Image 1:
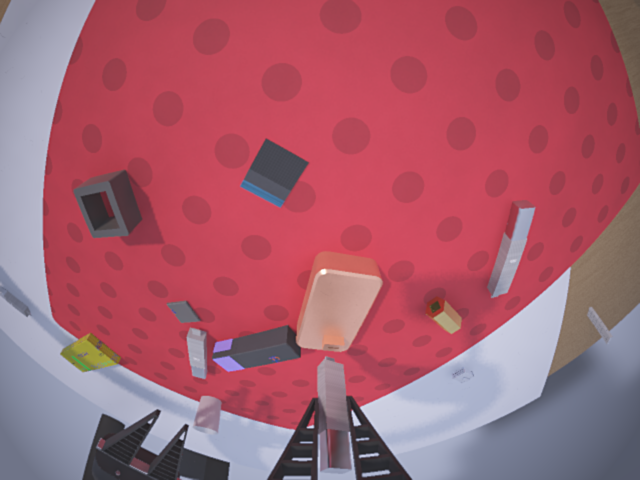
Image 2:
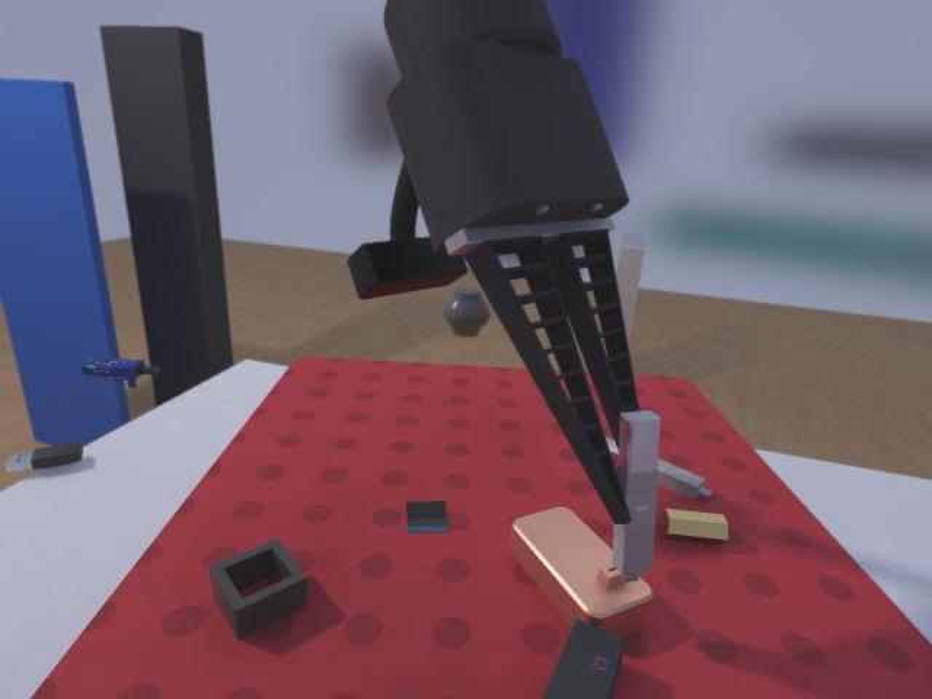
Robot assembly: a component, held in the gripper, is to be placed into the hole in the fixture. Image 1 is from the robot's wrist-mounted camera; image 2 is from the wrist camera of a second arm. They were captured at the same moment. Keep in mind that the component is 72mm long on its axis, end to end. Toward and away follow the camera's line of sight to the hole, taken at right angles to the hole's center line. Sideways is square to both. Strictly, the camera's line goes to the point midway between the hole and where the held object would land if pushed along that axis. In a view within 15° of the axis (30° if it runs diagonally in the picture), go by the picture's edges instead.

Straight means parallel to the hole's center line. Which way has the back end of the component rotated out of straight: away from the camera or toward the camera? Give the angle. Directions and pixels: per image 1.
Toward the camera, 7°
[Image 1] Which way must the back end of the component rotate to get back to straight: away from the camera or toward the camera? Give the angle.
Away from the camera, 7°
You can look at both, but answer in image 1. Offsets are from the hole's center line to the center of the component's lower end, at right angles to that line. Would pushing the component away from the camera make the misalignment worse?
Yes
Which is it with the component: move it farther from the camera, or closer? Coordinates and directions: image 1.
Move it closer to the camera, 9 mm.
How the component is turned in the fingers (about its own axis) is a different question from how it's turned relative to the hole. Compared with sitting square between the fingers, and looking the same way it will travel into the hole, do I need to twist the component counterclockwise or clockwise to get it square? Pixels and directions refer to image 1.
counterclockwise
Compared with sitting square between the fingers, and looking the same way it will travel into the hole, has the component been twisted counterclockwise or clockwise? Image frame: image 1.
clockwise
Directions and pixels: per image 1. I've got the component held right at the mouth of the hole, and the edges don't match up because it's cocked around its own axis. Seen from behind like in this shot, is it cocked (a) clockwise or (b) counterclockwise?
a
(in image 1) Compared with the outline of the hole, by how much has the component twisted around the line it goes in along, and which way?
Clockwise, 15°.
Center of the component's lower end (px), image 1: [329, 357]
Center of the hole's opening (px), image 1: [333, 347]
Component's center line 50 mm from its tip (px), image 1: [333, 430]
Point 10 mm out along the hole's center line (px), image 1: [334, 362]
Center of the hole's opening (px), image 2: [615, 568]
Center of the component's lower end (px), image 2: [631, 580]
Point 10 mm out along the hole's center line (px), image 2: [618, 549]
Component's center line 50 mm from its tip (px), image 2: [637, 470]
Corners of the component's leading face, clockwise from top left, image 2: [623, 581], [637, 579], [638, 580], [624, 582]
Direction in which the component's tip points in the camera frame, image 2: [0.03, 0.97, 0.26]
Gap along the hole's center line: 0.001 m
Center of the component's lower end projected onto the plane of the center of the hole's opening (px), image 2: [630, 583]
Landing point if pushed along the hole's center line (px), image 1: [329, 356]
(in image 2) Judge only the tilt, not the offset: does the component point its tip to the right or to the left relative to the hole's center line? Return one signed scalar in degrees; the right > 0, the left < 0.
7
